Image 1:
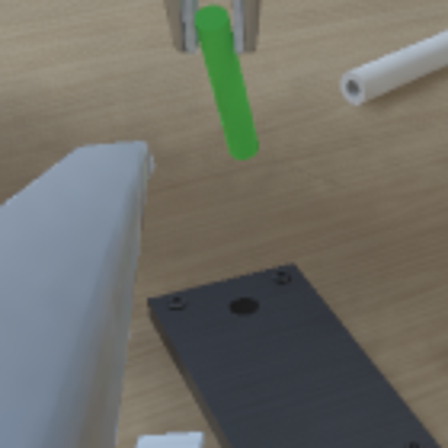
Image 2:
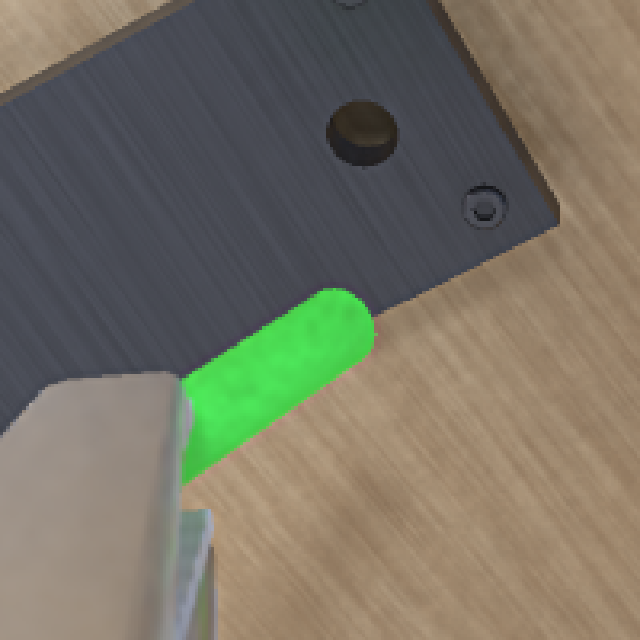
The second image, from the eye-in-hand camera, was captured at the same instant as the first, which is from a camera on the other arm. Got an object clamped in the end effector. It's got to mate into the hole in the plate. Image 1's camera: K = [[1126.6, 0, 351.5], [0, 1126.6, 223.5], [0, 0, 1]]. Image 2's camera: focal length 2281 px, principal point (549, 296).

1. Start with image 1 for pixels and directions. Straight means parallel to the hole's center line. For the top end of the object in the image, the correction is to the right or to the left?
right
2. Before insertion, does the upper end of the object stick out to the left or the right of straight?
left
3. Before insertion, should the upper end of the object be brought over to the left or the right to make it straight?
right
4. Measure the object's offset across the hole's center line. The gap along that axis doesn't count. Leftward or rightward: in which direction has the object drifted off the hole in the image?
Rightward
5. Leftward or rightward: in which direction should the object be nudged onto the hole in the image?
Leftward
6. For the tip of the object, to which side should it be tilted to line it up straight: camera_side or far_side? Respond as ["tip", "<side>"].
["tip", "camera_side"]
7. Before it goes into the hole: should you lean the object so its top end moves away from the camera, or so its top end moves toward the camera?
away
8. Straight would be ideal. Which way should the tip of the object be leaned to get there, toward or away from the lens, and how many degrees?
Toward the lens, 24°
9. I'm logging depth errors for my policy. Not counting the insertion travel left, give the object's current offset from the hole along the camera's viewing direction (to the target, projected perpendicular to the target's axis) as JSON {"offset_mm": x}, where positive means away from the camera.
{"offset_mm": 1.3}
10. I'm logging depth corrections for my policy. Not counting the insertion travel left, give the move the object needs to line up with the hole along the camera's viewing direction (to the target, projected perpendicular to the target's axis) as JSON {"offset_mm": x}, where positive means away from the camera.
{"offset_mm": -1.3}
